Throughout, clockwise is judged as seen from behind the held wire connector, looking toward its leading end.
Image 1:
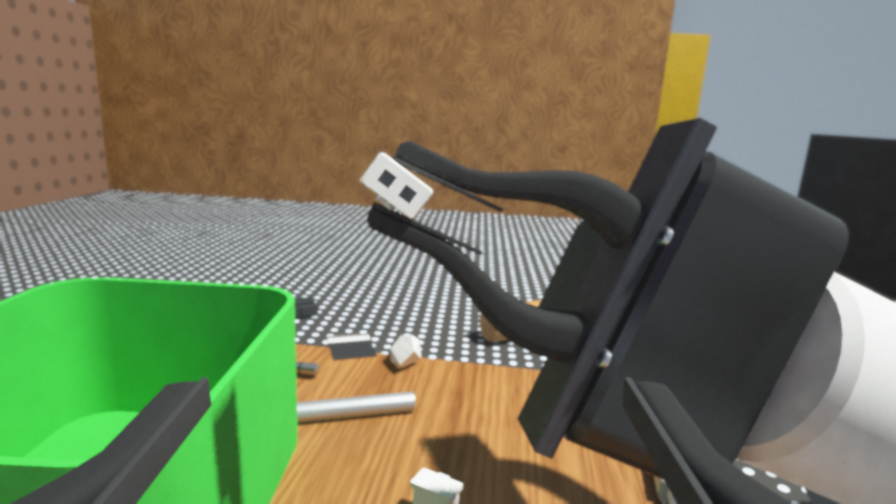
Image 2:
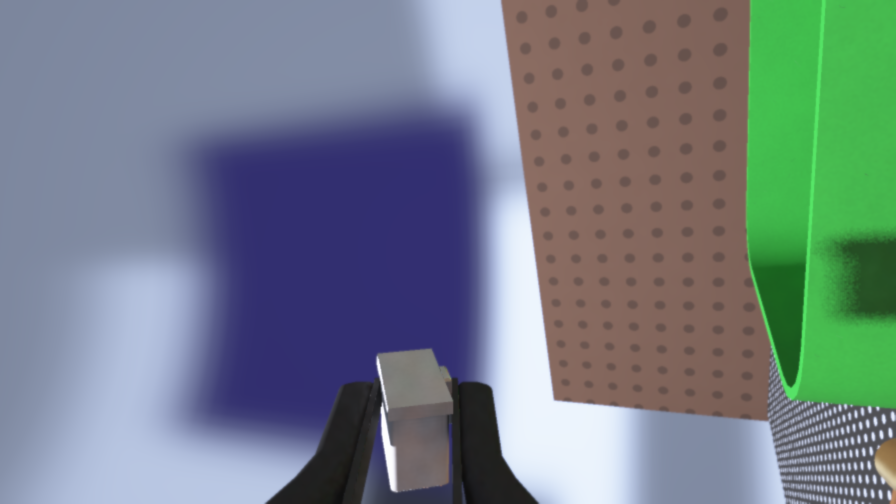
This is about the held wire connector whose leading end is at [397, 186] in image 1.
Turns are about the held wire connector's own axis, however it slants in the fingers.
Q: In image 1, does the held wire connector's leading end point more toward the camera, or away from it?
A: toward
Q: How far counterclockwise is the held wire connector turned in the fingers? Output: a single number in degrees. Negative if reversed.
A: 12
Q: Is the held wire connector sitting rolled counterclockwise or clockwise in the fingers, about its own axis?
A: counterclockwise
